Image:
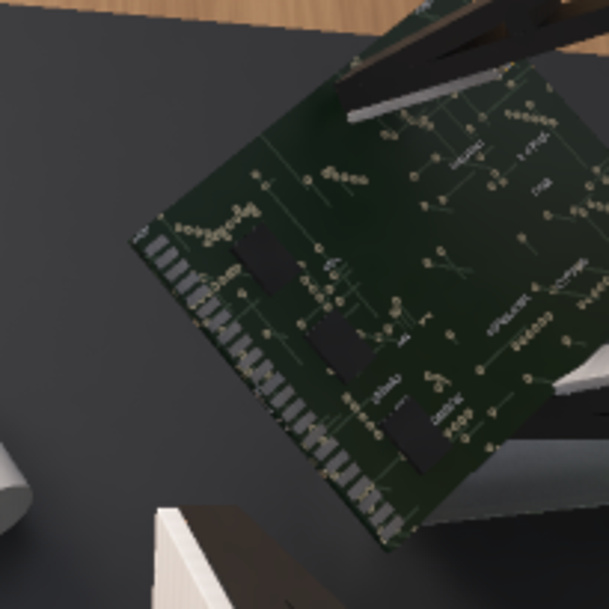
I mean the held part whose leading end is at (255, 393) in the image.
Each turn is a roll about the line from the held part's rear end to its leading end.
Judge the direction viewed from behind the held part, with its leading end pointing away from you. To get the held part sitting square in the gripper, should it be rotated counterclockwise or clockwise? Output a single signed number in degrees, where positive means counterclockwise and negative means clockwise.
17
